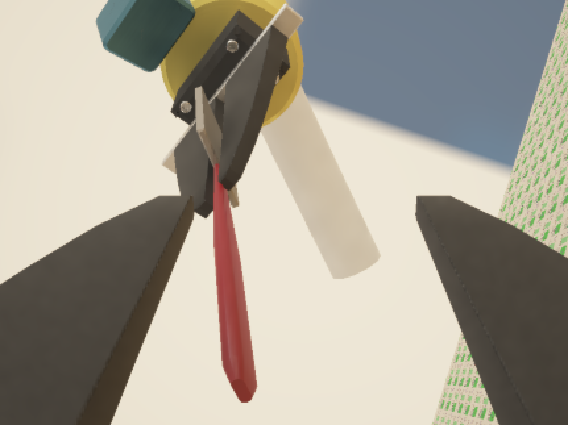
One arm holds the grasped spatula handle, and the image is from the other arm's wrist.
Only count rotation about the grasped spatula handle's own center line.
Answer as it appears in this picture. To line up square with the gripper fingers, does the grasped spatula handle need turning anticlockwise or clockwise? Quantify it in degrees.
anticlockwise, 32°
